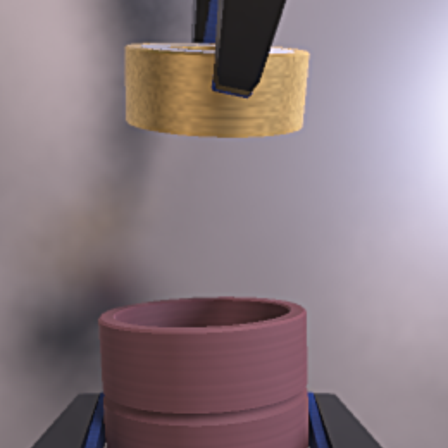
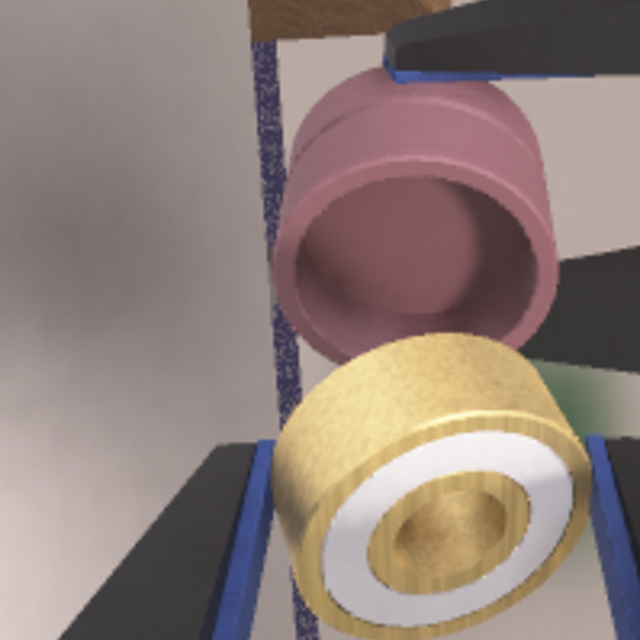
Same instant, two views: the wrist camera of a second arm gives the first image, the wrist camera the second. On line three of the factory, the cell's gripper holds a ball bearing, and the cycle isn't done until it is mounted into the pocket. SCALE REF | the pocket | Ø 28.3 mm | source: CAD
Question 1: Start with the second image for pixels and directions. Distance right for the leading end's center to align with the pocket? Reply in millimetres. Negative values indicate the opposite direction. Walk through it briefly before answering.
Leading end at [414, 451], pocket at [415, 279]
Gap along the axis ≈ 30.1 mm
Pushed straight in, it lands at [415, 258]
Its miss has a component of 0.4 px left
Scale that way ≈ 8.58 px/mm
Offset = 0.4 / 8.58 = 0.0 mm
=> 0.0
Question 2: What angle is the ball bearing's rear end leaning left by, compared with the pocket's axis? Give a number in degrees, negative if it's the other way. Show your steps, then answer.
Leading end at [414, 451]
10 mm back along its center line: [448, 529]
If it were straight, that would be at [414, 536]
The difference has a component of 34.1 px right
At about 11.41 px/mm, that's 34.1 / 11.41 = 3.0 mm
Its rear end leans asin(3.0 / 10) = 17° that way, so its leading end points left
=> -17
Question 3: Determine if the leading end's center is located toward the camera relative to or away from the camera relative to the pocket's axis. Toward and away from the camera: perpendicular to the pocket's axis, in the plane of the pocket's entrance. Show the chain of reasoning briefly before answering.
The second image: leading end at [414, 451], pocket at [415, 279]
The first image: leading end at [214, 121], pocket at [202, 310]
Let g be the gap along the axis, d the offset away from the second image's camera, and s the offset to the right in the second image
s ≈ -0.1 mm
In the second image it looks 16.2 mm out along the axis: 0.62 g + 0.79 d = 16.2
In the first image it looks 29.8 mm out along the axis: 0.99 g - 0.01 d - 0.16 s = 29.8
Solving: g = 30.1 mm, d = -3.1 mm
=> Toward
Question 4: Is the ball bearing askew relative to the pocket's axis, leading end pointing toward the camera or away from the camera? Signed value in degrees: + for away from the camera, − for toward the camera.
2
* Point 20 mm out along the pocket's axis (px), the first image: [197, 186]
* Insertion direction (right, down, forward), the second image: [-0.03, -0.59, 0.81]
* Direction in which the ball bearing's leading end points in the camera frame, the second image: [-0.33, -0.53, 0.78]
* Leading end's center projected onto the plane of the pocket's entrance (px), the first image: [221, 309]
